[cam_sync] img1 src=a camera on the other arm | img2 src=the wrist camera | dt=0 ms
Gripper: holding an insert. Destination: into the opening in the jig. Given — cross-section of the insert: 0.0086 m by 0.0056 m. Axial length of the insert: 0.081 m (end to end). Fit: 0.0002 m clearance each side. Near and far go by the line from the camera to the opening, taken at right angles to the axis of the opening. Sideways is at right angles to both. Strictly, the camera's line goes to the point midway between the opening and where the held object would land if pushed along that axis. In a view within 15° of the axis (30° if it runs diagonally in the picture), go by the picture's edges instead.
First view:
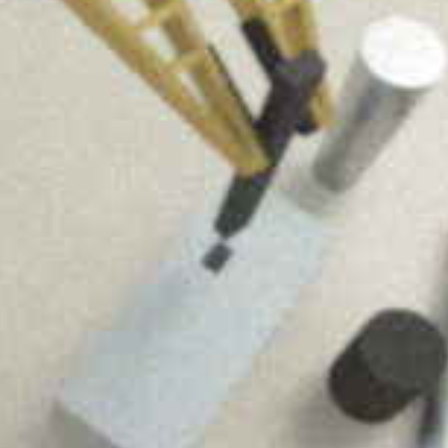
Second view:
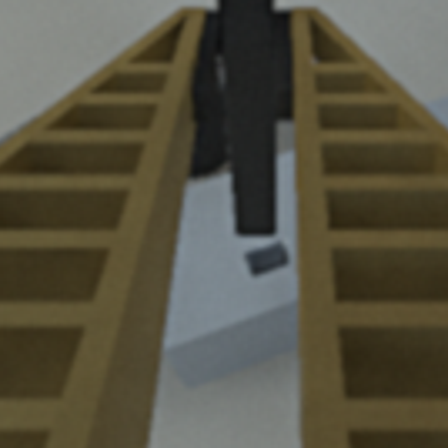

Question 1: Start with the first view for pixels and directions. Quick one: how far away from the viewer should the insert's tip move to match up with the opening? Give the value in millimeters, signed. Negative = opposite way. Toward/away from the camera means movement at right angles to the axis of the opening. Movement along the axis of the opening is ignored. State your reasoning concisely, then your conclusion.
The first view: bottom at (230, 225), opening at (217, 257)
The second view: bottom at (256, 224), opening at (268, 257)
Let g be the gap along the axis, d the offset away from the first view's camera, and s the offset to the right in the first view
s ≈ -0.1 mm
In the first view it looks 8.6 mm out along the axis: 0.47 g + 0.89 d = 8.6
In the second view it looks 6.9 mm out along the axis: 0.41 g - 0.27 d + 0.87 s = 6.9
Solving: g = 17.4 mm, d = 0.5 mm
=> -0.5
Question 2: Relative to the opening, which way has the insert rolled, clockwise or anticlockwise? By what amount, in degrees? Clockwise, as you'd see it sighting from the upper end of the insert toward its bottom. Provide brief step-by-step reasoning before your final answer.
Across its bottom, its midline runs from (223, 217) to (237, 234)
Matched to the opening, that would run from (221, 219) to (239, 232)
So it's rolled about 19° clockwise
=> clockwise, 19 deg
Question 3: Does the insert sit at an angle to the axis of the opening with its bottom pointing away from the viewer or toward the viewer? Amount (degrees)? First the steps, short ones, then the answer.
If it were straight, the insert would be seen about 30° from end-on
It's seen about 23° from end-on
Its upper end leans 30 - 23 = 7° toward the viewer, so its bottom points away from the viewer
=> away, 7 deg
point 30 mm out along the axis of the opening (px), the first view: (240, 204)
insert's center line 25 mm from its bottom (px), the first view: (248, 187)
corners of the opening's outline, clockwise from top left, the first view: (217, 239), (235, 251), (217, 275), (198, 262)
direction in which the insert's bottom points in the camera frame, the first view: [0.03, 0.37, 0.93]
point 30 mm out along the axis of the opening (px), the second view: (251, 192)
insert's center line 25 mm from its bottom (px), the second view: (253, 154)
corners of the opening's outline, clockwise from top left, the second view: (244, 253), (283, 238), (292, 262), (252, 277)
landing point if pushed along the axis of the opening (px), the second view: (265, 260)
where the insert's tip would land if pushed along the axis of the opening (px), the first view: (217, 254)
